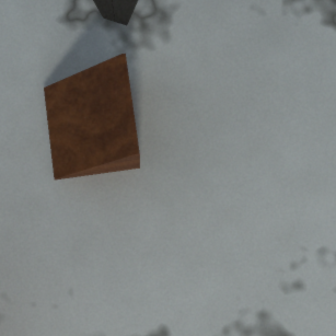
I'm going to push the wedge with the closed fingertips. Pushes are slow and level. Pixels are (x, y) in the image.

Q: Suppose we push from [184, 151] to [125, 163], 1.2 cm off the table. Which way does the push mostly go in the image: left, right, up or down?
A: left

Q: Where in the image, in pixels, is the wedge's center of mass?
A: [102, 120]

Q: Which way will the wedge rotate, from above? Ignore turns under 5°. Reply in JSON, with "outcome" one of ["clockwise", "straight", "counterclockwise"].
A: {"outcome": "clockwise"}
